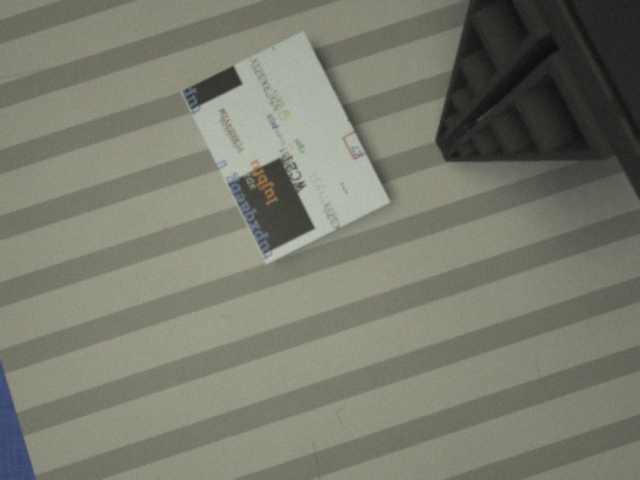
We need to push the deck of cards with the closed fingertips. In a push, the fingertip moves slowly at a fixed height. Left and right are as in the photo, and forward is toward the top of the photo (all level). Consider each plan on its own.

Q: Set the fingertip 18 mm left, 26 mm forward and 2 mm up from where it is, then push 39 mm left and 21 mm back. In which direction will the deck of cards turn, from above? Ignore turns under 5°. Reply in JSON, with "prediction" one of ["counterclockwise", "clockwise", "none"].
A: {"prediction": "none"}

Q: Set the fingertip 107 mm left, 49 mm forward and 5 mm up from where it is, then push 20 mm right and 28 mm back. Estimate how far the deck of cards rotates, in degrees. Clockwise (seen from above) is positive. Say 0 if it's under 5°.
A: 0

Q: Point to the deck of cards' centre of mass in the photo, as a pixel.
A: (286, 151)

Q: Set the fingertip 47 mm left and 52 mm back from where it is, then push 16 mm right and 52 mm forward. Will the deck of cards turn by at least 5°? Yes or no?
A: Yes

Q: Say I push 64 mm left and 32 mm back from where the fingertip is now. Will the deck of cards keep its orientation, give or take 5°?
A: No

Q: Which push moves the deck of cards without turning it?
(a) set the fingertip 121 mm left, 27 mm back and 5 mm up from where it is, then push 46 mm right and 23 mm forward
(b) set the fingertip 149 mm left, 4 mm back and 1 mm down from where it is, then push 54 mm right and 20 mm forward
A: (a)

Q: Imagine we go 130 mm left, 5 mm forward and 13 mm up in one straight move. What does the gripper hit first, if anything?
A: The deck of cards

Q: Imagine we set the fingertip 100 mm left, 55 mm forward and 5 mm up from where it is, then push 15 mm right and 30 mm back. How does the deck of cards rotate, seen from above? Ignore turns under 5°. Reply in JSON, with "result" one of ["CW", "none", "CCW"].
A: {"result": "none"}

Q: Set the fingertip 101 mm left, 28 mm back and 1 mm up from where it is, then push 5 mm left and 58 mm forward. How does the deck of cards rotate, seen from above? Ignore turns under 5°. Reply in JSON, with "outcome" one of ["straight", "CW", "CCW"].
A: {"outcome": "CW"}

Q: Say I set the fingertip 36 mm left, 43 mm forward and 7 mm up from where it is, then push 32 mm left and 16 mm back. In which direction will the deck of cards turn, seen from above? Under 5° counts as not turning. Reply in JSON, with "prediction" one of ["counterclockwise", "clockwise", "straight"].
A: {"prediction": "counterclockwise"}

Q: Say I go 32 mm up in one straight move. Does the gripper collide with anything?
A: No.

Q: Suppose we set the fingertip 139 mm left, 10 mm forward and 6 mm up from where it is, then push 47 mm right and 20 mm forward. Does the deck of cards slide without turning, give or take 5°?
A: No

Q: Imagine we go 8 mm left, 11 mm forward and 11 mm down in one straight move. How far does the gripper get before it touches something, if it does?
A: About 9 mm

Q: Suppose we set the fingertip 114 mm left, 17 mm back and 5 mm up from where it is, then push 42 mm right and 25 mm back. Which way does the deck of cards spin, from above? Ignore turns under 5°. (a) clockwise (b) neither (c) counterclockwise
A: c
